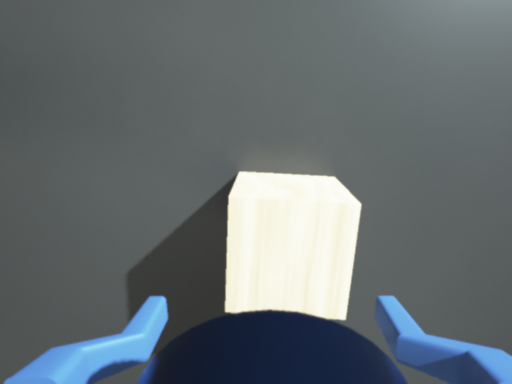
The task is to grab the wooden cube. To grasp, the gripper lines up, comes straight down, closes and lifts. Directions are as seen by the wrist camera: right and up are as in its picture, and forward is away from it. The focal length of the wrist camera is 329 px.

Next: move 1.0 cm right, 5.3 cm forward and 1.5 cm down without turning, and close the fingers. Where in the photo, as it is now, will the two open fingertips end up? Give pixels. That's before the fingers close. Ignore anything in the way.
[211, 302] and [357, 302]

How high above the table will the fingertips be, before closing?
4.1 cm

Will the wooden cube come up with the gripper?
No.
